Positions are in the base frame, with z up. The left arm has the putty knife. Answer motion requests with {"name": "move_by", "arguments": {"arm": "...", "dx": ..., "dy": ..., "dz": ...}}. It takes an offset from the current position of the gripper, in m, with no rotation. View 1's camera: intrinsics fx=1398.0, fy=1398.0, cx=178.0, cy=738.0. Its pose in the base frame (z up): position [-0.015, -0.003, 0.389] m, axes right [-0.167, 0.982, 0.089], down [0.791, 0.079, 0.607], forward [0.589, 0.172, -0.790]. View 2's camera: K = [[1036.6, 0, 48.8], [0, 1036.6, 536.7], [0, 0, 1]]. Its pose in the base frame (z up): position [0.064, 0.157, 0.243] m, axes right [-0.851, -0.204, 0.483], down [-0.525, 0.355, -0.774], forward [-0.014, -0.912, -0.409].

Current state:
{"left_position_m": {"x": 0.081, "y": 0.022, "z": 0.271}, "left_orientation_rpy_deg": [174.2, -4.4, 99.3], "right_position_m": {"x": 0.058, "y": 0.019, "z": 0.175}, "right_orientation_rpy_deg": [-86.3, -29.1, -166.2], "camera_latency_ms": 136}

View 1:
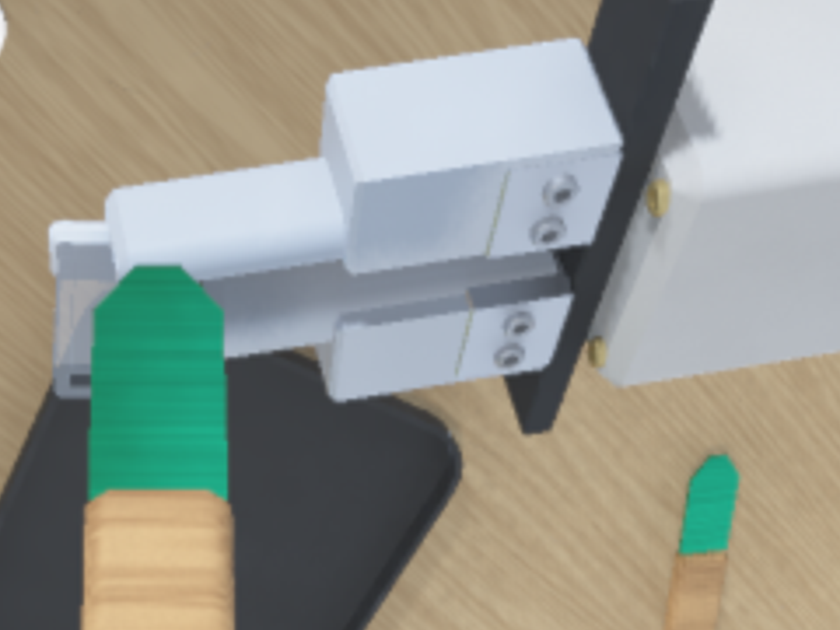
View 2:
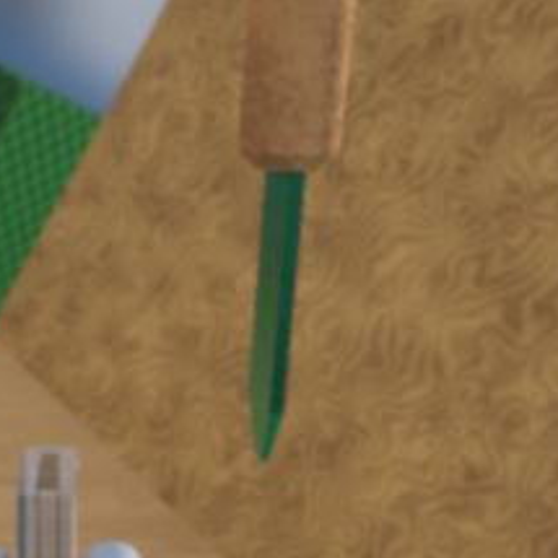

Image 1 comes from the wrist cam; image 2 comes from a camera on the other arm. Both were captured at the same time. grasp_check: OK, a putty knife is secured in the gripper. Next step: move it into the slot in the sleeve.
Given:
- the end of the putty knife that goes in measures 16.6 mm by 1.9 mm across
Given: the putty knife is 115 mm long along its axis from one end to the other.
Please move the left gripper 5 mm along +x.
{"name": "move_by", "arguments": {"arm": "left", "dx": 0.005, "dy": 0.000, "dz": 0.000}}

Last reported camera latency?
136 ms

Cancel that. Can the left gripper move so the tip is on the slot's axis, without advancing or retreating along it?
{"name": "move_by", "arguments": {"arm": "left", "dx": 0.025, "dy": 0.001, "dz": -0.014}}
